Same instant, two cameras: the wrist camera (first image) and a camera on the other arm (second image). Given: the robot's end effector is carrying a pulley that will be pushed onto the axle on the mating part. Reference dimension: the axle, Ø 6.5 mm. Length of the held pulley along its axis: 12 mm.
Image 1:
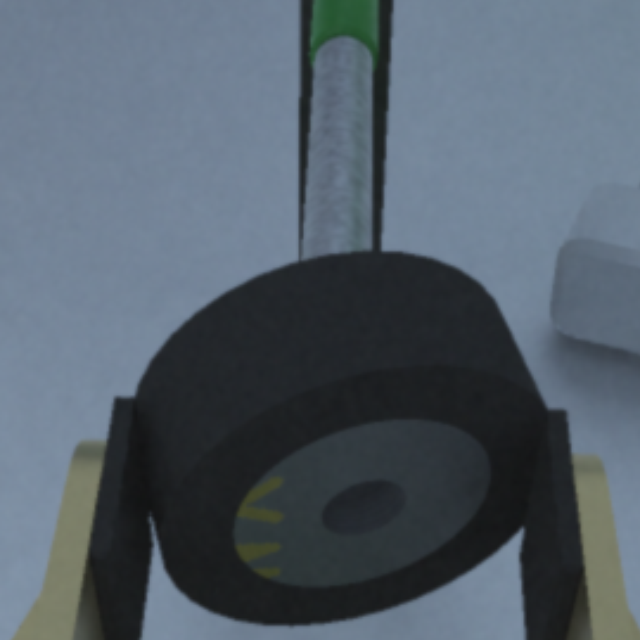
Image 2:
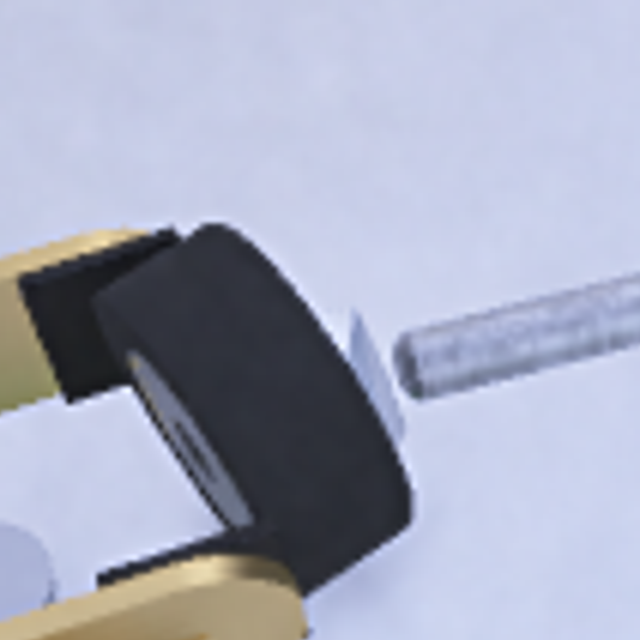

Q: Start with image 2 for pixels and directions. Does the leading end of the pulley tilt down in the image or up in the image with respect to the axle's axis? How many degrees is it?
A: up, 18.9°

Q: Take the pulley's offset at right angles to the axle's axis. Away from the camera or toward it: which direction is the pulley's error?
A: Toward the camera.

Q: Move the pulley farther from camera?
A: Yes

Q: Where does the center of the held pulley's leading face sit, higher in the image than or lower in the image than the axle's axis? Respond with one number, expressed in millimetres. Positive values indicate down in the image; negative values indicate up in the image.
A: -1.7

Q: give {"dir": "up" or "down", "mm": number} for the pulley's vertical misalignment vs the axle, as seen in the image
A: {"dir": "up", "mm": 1.7}

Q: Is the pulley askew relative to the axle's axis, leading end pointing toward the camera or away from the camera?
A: away
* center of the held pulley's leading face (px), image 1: (321, 388)
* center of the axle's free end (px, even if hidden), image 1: (333, 347)
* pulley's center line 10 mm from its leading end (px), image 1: (355, 483)
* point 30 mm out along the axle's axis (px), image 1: (323, 612)
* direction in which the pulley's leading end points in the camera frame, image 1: [-0.27, -0.75, 0.60]
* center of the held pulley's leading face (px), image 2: (313, 371)
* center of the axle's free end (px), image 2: (399, 370)
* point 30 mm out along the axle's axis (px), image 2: (66, 455)
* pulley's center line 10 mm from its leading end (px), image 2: (217, 435)
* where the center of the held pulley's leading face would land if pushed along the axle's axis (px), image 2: (396, 350)
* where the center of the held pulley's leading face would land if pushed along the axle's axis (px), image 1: (323, 331)

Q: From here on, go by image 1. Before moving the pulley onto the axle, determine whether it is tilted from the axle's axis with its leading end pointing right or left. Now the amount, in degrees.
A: left, 17.0°

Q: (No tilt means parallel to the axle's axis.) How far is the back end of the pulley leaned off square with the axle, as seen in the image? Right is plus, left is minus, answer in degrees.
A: 17.0°
